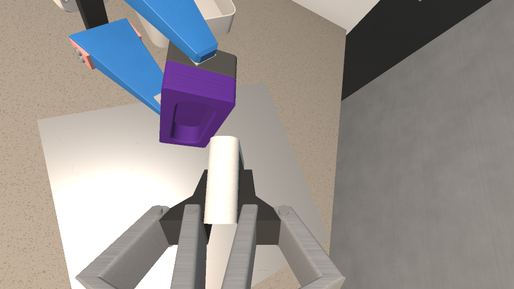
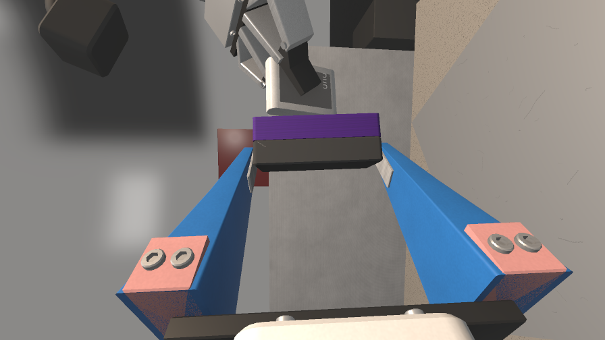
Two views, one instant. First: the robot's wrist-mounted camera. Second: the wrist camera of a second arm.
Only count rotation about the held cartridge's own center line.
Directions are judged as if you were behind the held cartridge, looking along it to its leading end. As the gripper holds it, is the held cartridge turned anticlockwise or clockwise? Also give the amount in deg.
0°
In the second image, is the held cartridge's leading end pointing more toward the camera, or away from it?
toward
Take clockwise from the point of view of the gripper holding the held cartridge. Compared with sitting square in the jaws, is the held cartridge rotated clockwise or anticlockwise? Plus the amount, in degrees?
0°
